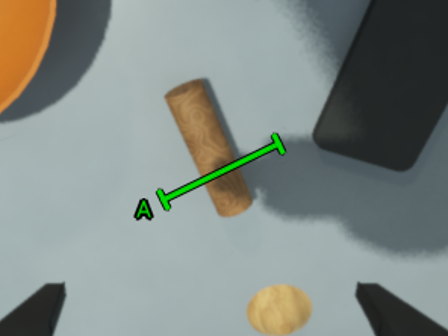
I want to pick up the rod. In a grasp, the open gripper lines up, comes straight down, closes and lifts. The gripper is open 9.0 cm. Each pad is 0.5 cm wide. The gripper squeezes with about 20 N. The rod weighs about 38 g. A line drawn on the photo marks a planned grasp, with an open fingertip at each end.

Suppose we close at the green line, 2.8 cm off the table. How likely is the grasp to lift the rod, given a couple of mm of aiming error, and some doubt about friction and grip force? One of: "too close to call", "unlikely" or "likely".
unlikely
